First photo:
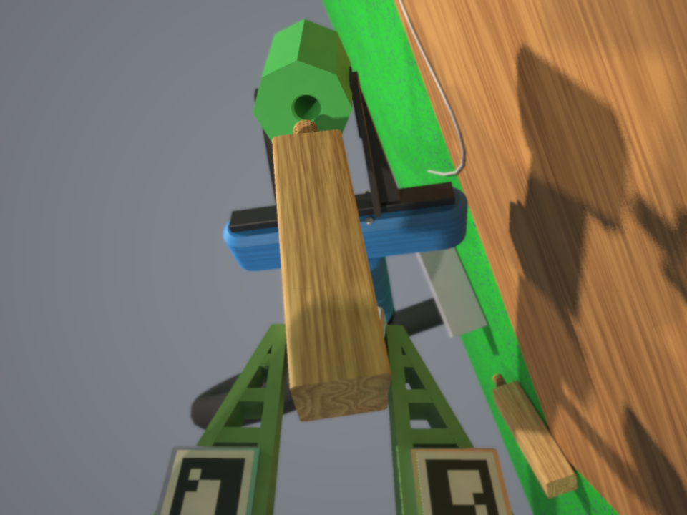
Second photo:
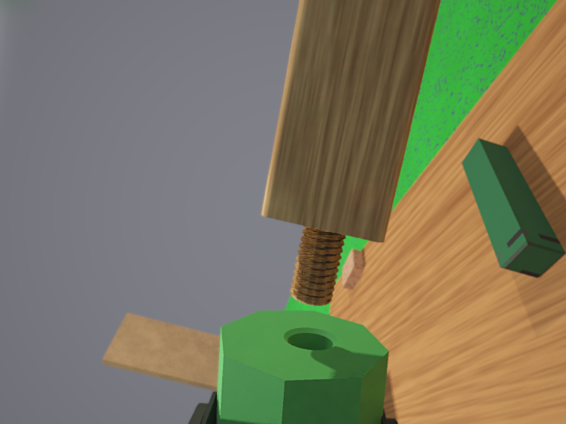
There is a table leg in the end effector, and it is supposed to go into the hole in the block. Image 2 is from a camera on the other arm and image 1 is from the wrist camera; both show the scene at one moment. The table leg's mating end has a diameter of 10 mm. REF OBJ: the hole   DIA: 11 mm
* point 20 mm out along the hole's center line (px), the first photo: (304, 134)
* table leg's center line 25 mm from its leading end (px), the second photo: (332, 190)
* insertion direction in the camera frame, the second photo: [-0.07, 0.99, 0.10]

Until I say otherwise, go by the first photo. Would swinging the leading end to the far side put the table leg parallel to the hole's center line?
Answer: yes

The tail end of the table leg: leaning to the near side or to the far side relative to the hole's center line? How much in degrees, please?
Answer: far side, 4 degrees
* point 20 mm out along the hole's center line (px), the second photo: (316, 256)

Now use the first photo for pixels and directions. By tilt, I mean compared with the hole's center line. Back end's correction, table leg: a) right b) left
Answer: b

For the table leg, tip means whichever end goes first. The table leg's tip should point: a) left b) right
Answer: b
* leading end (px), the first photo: (305, 130)
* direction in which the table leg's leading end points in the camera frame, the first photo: [-0.13, -0.77, 0.63]
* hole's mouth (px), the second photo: (310, 338)
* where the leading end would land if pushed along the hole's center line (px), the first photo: (307, 116)
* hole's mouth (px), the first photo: (307, 109)

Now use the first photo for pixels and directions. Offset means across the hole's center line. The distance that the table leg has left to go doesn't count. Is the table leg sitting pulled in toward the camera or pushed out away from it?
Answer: Pushed out away from the camera, 3.2 mm.

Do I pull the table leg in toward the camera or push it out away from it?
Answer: Pull it in toward the camera, 3.2 mm.
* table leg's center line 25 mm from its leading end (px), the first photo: (311, 171)
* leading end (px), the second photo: (310, 296)
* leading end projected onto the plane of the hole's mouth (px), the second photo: (307, 343)
